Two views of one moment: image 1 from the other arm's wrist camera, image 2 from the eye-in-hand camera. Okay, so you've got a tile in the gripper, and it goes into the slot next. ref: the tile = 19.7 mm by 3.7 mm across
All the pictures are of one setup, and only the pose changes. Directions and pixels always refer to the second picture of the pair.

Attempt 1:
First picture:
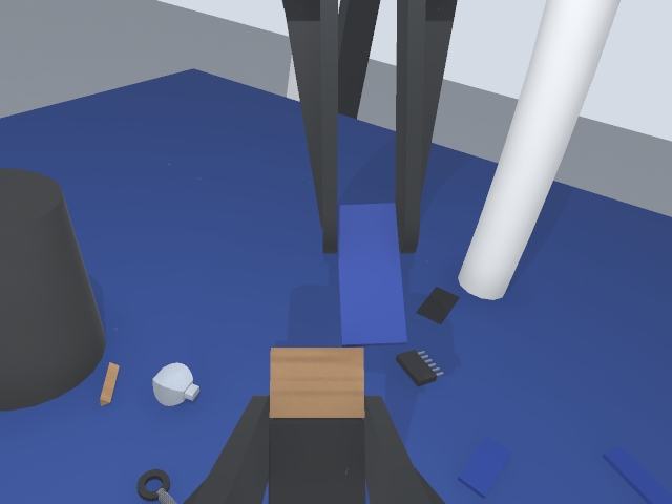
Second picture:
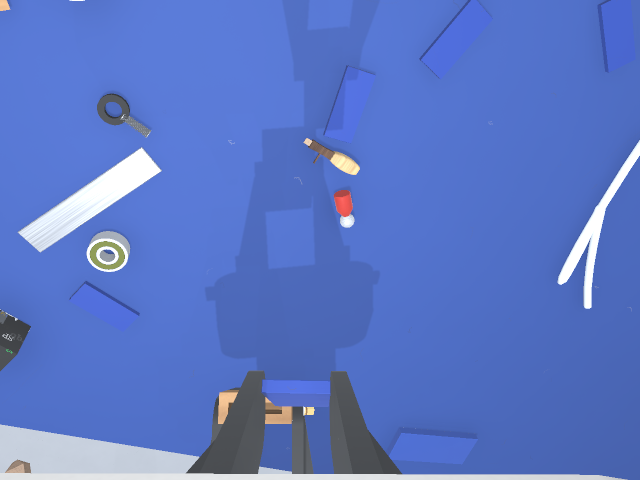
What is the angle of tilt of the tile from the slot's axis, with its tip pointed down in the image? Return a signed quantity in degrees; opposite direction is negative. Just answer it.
9
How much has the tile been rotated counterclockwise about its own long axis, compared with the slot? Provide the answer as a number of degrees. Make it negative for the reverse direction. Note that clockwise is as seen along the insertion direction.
-1
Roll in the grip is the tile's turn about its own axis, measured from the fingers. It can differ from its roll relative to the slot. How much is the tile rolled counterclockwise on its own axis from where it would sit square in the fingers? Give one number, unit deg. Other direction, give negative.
-1
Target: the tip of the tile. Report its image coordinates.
[302, 401]

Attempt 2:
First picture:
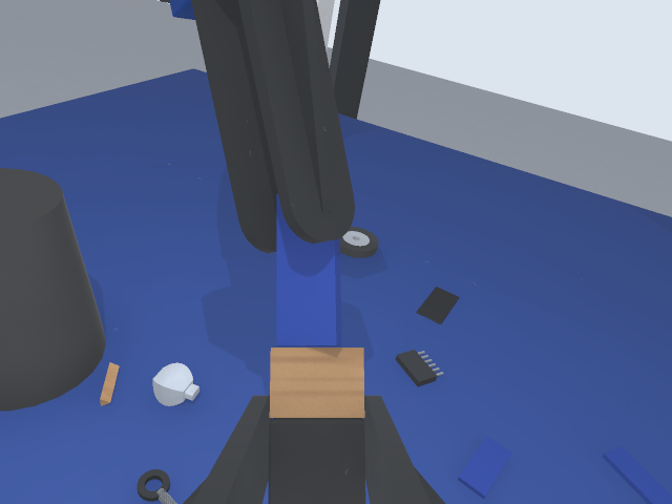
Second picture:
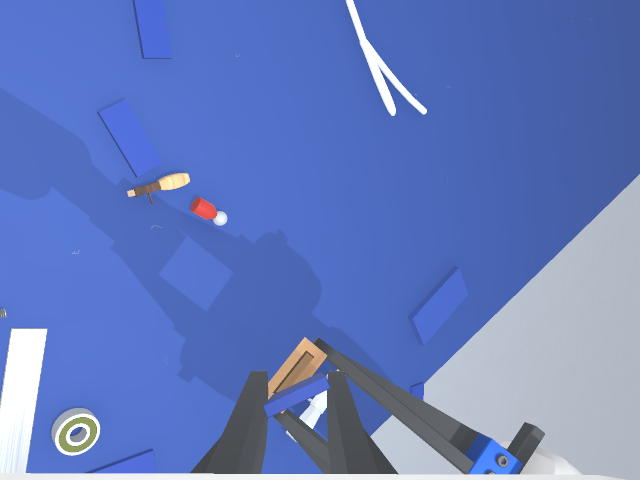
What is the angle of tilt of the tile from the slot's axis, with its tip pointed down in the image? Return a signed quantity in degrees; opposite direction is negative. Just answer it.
-2
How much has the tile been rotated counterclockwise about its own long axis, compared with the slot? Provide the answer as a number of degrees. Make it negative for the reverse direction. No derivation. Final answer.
-27
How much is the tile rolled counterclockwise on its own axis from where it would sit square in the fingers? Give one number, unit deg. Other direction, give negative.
25
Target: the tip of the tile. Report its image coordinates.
[298, 387]

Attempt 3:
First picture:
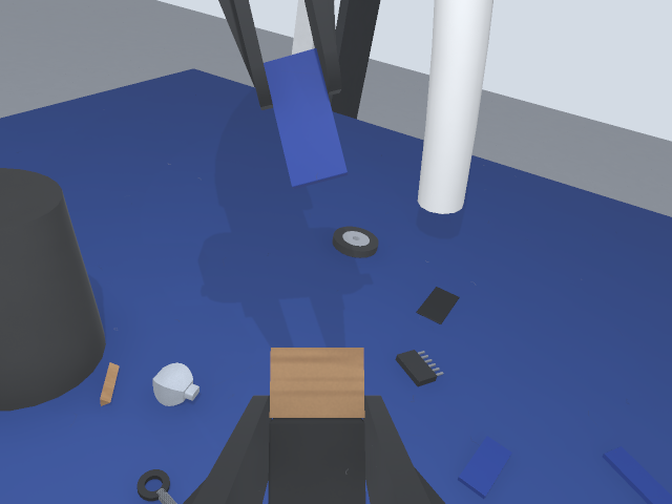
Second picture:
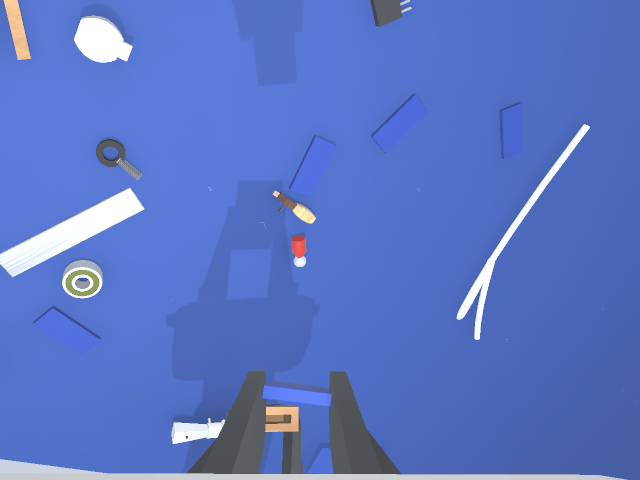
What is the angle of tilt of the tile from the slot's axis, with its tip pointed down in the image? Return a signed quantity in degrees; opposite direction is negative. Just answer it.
-2
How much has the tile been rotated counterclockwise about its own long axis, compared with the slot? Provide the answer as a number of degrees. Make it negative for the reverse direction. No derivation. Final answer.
-7
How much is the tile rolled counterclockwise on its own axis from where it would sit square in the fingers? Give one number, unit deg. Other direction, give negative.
-7
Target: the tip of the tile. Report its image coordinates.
[298, 389]

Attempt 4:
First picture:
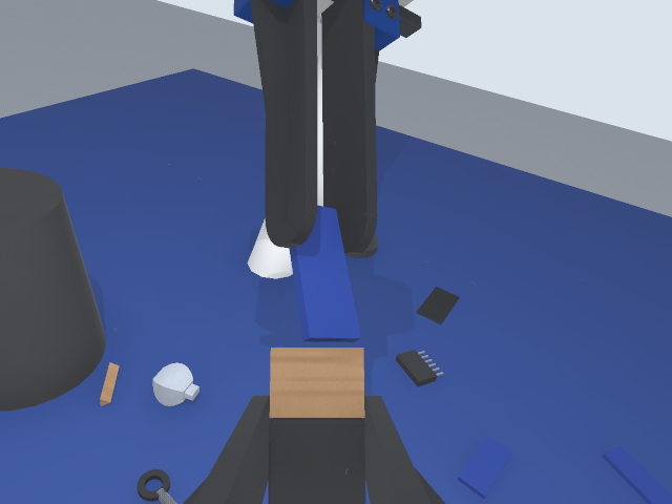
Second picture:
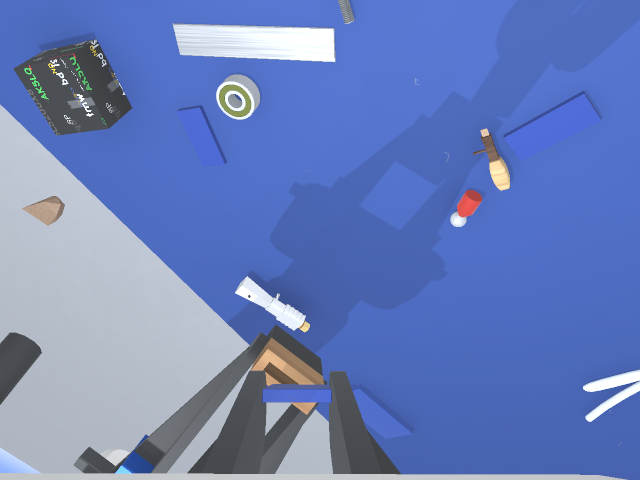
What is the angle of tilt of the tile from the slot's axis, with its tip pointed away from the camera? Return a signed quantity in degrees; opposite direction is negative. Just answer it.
16
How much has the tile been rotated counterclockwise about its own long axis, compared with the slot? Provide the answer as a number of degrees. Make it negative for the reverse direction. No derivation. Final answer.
37
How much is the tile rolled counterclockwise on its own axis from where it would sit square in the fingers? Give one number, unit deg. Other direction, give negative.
0
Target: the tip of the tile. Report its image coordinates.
[298, 389]
